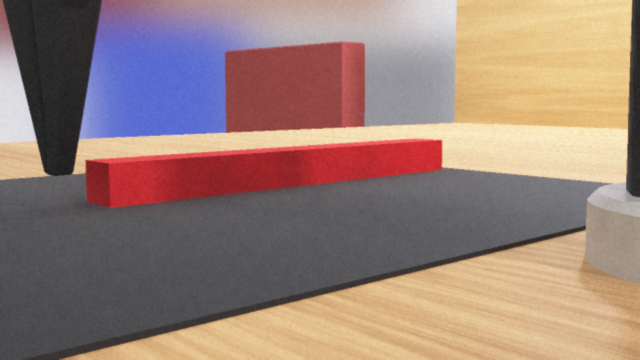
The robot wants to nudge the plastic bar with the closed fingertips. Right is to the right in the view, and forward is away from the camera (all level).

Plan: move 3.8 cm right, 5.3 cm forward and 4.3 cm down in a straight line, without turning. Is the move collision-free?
No.
